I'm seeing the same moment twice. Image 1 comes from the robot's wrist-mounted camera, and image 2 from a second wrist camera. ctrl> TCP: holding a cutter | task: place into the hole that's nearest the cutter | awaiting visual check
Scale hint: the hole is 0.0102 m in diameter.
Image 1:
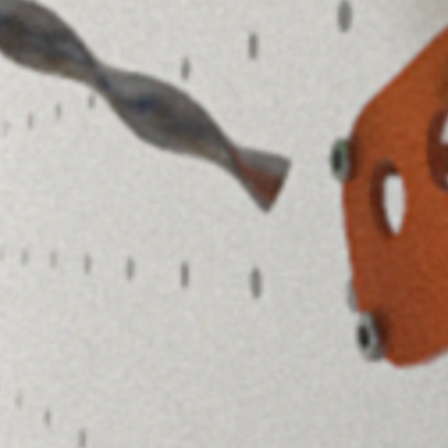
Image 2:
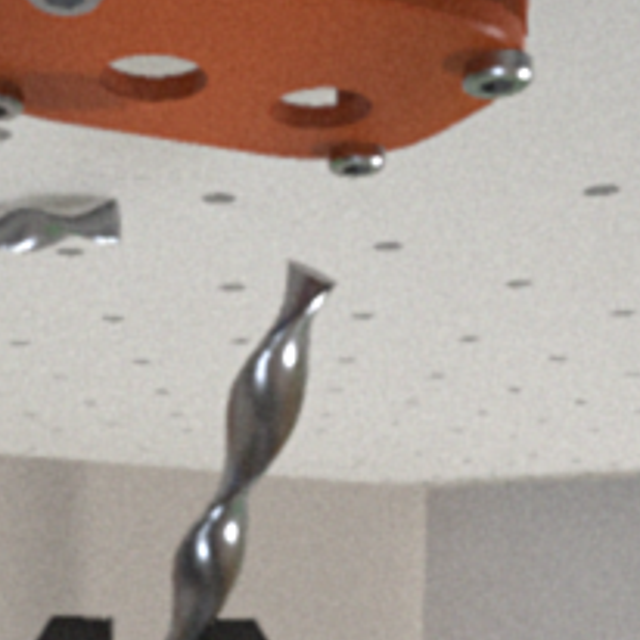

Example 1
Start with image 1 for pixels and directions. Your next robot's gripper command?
Tilt the cutter's tail end 29° down in the image and 3° towards the camera, pivoting on its leading end. Move the cutter 1.6 mm down in the image and 1.0 mm towards the camera. Then push it straight in.
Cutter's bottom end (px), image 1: [278, 186]
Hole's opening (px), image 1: [386, 197]
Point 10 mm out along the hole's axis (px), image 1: [318, 198]
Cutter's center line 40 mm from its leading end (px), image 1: [17, 27]
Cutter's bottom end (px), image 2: [311, 272]
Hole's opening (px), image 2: [320, 110]
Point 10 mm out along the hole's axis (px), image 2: [318, 214]
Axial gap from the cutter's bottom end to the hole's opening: 15.2 mm
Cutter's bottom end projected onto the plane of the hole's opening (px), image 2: [315, 117]
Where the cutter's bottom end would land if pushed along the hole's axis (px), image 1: [382, 185]
